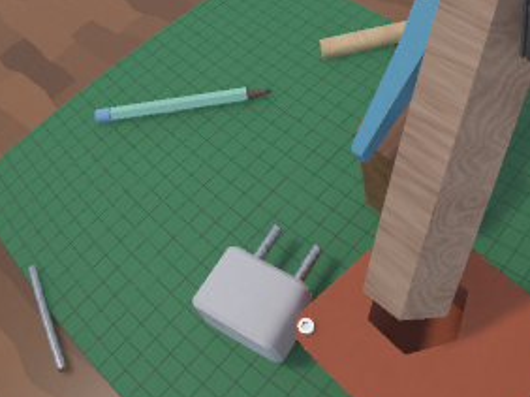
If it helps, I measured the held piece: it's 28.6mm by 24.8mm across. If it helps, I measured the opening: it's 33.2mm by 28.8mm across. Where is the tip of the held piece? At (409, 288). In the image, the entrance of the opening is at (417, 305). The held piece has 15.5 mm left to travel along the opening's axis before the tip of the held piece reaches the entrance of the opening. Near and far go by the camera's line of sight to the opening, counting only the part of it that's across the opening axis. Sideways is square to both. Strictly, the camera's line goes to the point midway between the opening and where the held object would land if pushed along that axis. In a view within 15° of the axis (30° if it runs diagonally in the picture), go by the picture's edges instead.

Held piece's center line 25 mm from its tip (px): (429, 222)
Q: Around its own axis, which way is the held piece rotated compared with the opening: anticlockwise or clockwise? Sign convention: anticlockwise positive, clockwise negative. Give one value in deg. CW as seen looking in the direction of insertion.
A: 2
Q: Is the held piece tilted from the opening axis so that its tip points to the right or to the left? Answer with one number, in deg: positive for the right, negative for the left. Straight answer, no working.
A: -27
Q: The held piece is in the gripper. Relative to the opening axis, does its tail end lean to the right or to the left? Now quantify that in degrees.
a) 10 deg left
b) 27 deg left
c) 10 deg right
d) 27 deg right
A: d
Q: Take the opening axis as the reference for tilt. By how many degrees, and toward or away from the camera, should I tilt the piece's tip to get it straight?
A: 23 degrees, away from the camera.
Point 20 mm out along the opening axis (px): (410, 286)
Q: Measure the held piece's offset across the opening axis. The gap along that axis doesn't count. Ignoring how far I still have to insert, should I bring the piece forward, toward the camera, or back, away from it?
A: I should bring it forward.
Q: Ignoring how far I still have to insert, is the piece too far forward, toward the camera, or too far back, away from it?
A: It's too far back.
